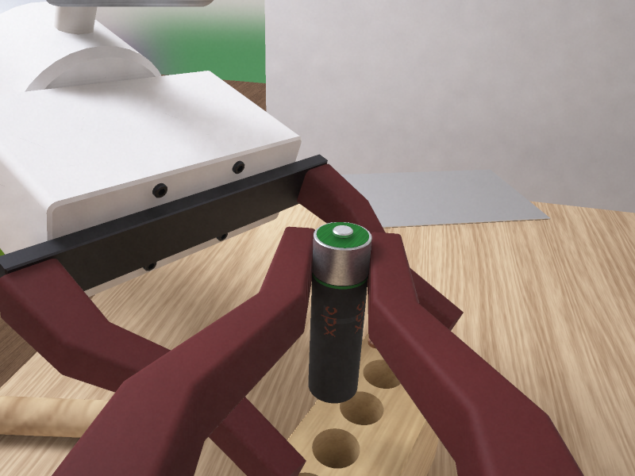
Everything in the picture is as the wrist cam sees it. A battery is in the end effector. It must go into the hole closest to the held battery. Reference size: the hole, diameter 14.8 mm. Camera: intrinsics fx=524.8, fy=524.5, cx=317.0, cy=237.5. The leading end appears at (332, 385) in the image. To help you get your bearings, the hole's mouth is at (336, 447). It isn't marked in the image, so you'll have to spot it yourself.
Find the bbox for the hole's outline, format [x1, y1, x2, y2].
[312, 428, 359, 468]

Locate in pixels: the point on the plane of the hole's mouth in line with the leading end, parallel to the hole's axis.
(329, 441)

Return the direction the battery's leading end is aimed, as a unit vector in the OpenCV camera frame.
[-0.03, 0.88, 0.48]

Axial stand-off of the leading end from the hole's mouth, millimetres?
23.5 mm

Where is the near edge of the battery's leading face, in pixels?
(331, 404)

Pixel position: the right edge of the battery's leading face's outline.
(357, 387)

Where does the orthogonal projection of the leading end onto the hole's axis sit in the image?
(340, 391)

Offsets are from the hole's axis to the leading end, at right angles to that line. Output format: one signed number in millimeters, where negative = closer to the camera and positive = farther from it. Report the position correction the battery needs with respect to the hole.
-2.1

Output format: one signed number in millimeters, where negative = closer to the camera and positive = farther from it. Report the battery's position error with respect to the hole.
2.1

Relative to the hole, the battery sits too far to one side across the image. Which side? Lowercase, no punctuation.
left

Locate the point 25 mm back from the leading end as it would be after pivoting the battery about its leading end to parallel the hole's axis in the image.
(337, 316)

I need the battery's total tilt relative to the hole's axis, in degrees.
0
